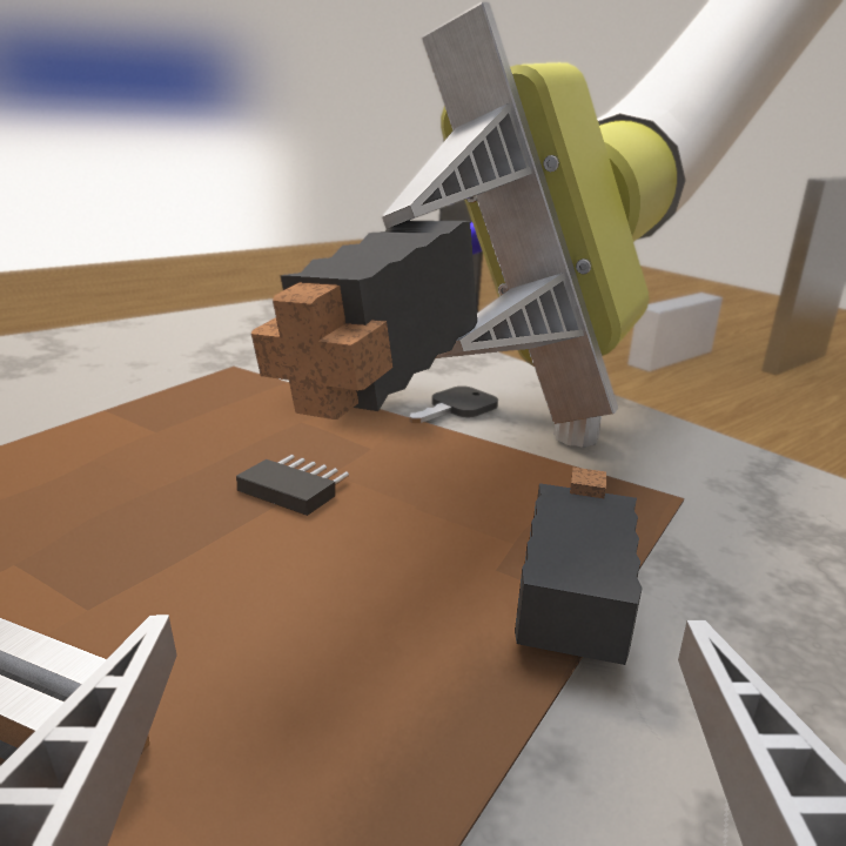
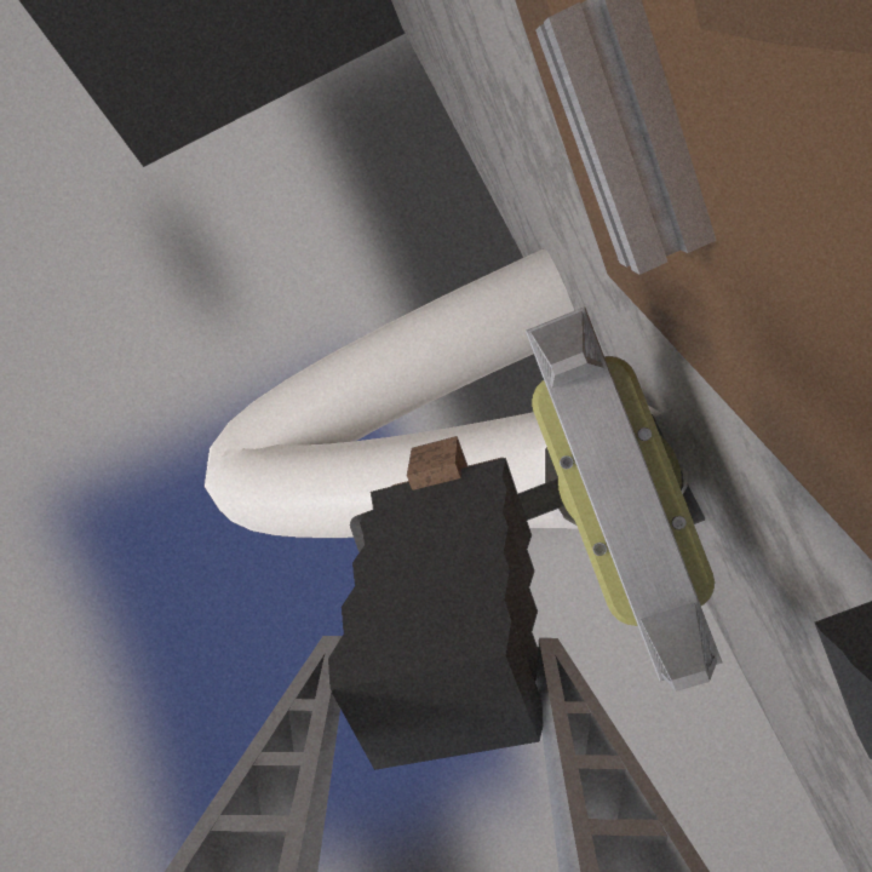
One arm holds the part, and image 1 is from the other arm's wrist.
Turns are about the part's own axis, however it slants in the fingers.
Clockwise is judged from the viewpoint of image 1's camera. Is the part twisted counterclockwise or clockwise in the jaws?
Clockwise
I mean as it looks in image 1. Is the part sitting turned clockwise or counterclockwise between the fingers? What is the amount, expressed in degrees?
Clockwise, 19°
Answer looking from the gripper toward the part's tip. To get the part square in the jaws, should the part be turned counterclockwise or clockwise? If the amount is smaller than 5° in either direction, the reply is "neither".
Clockwise
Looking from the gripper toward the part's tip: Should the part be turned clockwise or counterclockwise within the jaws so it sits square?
Clockwise
